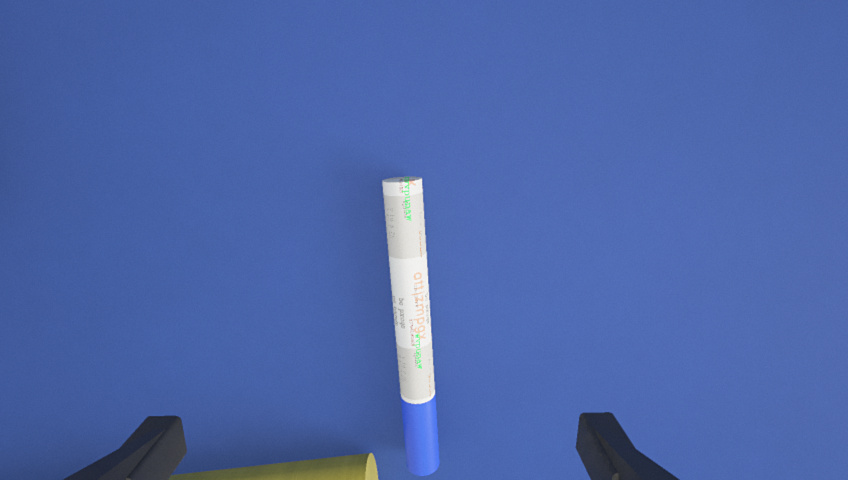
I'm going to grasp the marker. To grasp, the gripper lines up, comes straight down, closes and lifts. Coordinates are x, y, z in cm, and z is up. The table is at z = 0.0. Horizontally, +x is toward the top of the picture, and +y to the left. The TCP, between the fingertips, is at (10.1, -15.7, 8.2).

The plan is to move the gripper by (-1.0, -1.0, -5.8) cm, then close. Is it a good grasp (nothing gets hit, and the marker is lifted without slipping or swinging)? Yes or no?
No

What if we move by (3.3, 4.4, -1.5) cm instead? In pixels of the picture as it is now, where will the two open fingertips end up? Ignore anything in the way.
(41, 303) and (420, 302)

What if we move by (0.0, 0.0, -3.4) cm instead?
(235, 366) and (543, 364)

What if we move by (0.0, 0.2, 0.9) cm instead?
(159, 459) and (582, 455)
